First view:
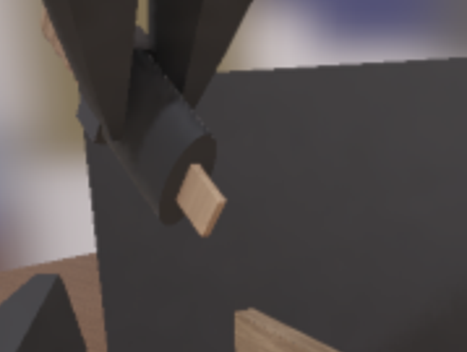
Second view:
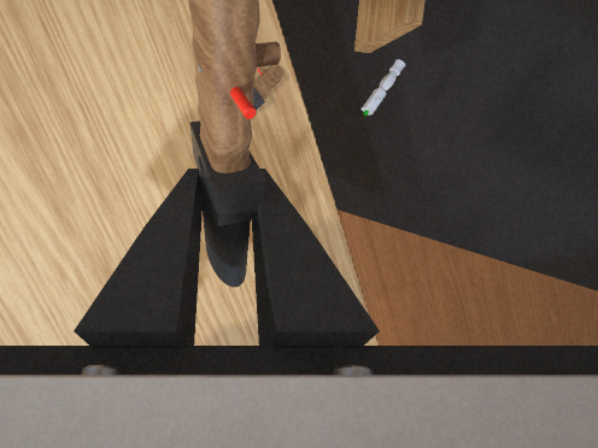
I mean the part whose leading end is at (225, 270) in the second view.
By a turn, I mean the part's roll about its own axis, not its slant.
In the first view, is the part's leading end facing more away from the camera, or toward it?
Toward
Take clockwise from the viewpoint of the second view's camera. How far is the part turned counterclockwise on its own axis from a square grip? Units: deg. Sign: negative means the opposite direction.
16.0
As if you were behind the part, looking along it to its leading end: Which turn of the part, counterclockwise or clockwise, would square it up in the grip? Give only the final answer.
Clockwise
